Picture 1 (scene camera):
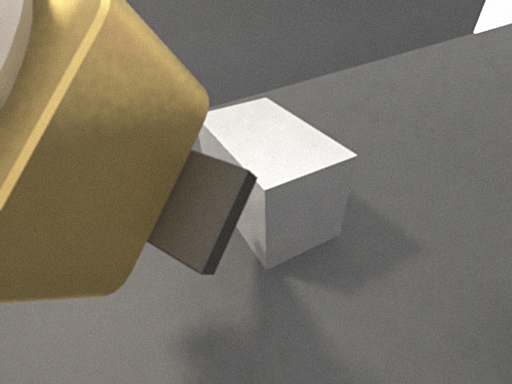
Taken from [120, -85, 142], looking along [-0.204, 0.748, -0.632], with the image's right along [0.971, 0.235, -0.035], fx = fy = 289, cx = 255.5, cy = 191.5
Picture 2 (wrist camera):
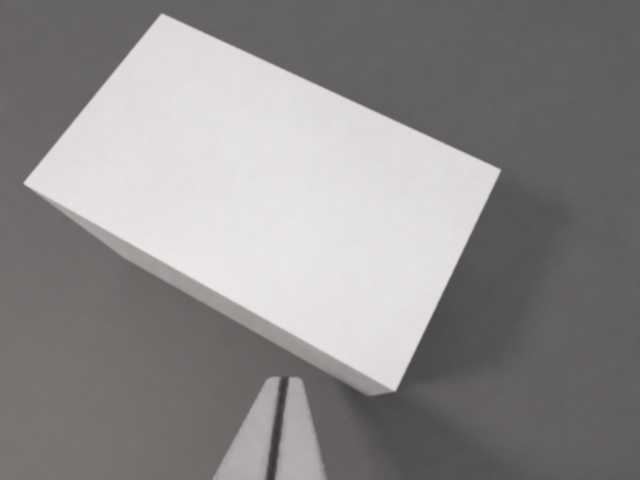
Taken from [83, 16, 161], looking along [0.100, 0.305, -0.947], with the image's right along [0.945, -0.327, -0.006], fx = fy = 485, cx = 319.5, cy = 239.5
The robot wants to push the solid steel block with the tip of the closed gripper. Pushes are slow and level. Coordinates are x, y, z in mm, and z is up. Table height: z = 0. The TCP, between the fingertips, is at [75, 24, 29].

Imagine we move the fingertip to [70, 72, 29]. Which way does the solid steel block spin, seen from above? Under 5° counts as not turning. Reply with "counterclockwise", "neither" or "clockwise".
clockwise
